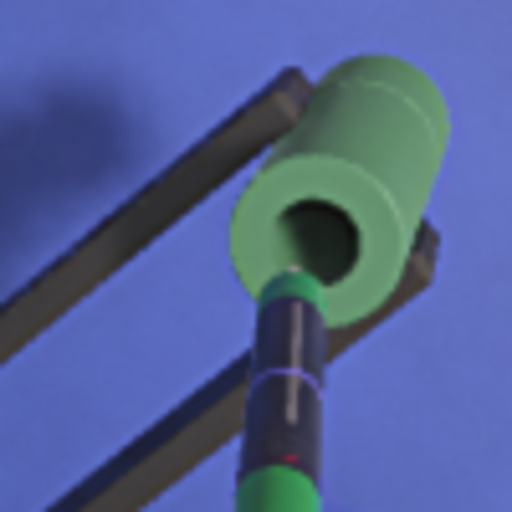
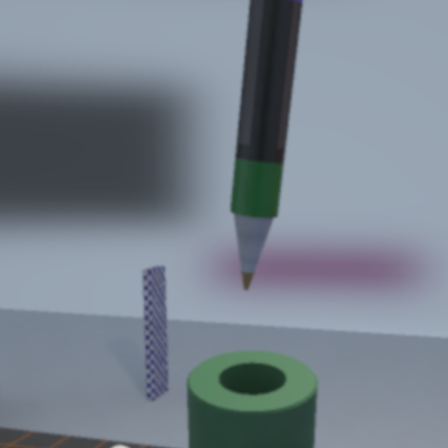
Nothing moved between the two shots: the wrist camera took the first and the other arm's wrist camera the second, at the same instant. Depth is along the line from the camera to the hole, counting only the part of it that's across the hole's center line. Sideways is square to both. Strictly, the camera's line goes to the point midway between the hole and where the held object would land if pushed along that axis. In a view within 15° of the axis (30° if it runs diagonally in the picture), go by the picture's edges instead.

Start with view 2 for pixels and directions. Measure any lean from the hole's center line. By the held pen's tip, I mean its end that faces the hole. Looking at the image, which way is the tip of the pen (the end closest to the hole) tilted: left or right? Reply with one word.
left
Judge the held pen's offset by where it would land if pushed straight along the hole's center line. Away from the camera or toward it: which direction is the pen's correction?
Toward the camera.
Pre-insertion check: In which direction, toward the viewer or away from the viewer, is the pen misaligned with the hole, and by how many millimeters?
Away from the viewer, 0.9 mm
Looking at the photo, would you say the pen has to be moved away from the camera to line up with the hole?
No
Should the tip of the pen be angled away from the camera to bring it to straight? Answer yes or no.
yes
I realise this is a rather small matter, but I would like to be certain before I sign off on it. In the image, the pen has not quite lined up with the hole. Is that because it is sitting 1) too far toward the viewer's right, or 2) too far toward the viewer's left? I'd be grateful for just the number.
2
